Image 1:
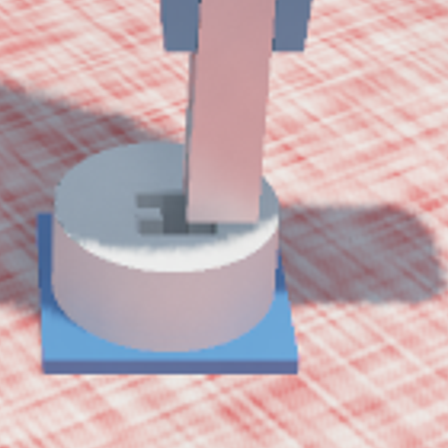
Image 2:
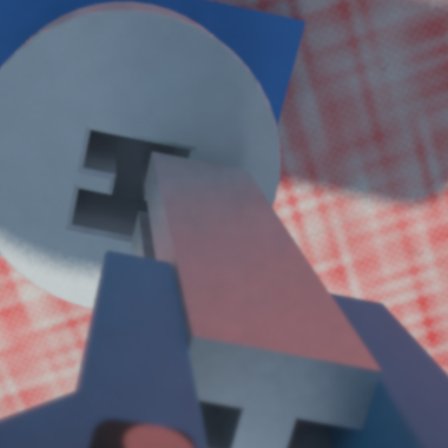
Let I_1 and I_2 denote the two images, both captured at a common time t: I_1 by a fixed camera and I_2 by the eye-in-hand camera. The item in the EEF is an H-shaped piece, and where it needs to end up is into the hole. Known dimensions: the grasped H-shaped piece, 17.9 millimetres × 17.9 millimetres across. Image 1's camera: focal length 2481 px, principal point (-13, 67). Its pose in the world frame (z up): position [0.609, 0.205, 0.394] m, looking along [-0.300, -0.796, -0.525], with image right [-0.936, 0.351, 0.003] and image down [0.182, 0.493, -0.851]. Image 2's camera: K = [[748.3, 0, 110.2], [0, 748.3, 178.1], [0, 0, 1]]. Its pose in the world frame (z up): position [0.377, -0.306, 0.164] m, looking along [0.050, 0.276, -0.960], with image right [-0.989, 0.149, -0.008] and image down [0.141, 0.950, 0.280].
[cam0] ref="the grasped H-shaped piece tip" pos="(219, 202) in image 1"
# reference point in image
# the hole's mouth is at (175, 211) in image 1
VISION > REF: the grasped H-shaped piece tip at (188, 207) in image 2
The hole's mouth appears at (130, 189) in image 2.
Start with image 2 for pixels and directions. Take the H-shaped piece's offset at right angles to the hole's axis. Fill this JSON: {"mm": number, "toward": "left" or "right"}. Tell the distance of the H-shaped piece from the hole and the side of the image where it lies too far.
{"mm": 10.1, "toward": "right"}

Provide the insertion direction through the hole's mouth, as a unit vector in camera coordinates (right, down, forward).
[0.01, -0.28, 0.96]

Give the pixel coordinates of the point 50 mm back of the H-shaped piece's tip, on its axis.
(230, 336)

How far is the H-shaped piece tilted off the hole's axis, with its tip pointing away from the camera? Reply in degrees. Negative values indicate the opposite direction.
0

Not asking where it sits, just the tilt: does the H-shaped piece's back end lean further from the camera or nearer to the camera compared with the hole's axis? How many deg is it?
0°

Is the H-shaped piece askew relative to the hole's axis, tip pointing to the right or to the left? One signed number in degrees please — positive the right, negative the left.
-1

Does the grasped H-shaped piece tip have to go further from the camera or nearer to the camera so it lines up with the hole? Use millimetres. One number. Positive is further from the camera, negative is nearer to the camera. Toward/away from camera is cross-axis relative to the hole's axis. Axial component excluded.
-4.5

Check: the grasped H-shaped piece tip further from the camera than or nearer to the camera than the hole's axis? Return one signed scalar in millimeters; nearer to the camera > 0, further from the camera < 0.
-4.5

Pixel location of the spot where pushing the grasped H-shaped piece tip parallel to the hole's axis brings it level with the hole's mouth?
(187, 202)

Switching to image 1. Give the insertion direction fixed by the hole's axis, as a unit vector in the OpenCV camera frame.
[0.00, 0.85, 0.53]

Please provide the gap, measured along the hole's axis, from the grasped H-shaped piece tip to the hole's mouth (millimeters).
2.8 mm

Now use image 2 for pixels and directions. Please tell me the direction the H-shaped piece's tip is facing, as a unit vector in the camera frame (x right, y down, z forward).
[0.00, -0.27, 0.96]

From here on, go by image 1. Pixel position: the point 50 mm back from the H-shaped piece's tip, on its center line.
(231, 34)

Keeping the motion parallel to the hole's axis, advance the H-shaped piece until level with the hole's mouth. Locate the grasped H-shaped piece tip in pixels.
(218, 211)

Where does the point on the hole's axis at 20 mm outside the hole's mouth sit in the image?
(178, 145)
